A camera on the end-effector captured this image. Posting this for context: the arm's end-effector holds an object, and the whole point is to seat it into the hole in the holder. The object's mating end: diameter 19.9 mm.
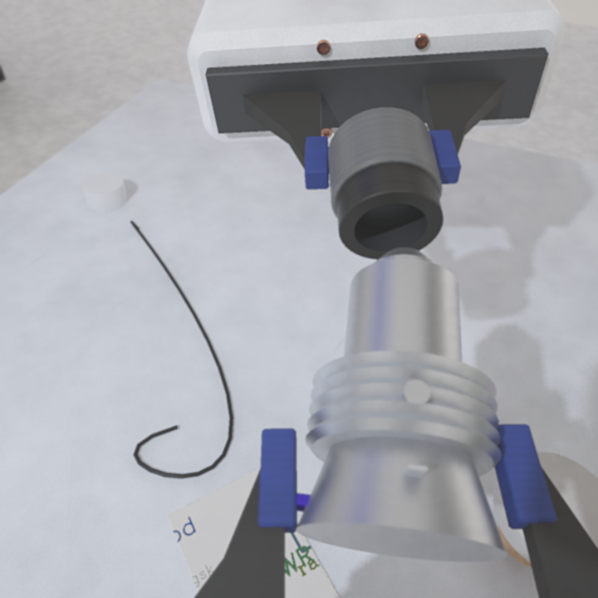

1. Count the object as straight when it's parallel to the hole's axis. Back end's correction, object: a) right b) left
a

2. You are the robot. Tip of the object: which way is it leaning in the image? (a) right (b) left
a

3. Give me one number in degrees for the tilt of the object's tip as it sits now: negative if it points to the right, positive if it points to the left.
-8°

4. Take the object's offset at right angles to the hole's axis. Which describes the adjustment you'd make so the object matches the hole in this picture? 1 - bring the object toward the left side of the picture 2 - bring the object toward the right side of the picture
1

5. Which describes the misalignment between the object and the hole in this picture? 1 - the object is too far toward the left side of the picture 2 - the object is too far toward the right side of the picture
2

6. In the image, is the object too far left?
No
